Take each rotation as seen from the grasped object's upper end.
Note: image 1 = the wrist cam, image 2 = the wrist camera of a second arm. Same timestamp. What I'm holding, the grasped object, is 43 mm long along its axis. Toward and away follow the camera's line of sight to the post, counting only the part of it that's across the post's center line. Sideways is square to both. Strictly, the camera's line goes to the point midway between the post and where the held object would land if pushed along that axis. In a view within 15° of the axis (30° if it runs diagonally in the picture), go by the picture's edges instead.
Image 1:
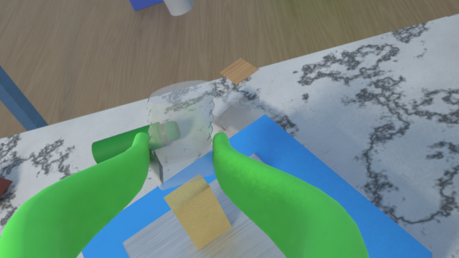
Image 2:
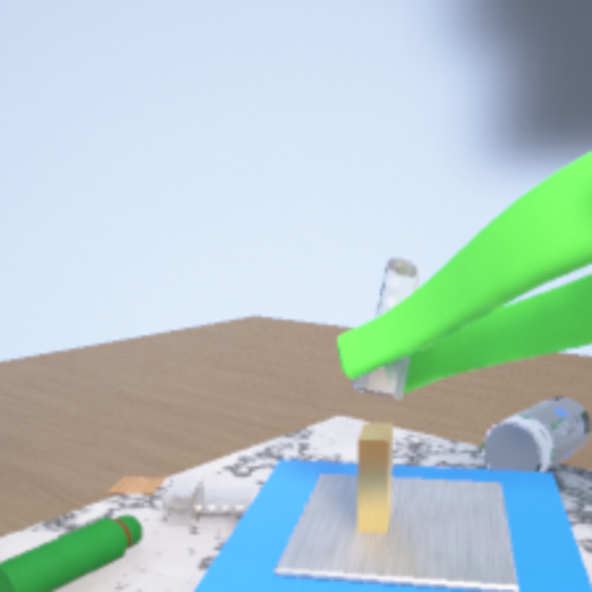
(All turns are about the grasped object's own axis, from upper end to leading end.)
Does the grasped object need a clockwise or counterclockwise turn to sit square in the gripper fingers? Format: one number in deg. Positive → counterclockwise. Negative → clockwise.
-22
